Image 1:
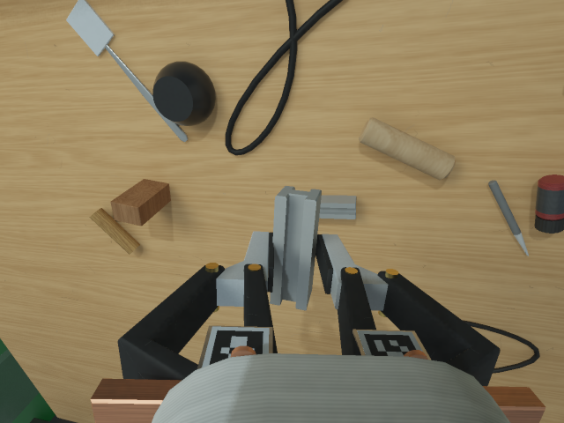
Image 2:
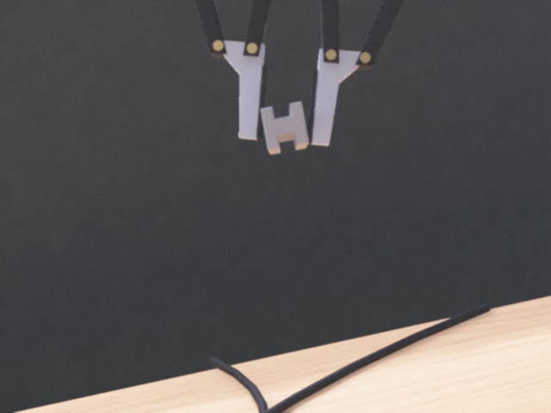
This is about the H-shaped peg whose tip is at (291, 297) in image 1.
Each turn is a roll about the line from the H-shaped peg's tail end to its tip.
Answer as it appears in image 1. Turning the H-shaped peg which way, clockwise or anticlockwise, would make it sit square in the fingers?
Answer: anticlockwise
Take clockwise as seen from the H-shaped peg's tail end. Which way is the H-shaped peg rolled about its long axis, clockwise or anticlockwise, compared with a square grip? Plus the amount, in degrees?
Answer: clockwise, 15.0 degrees
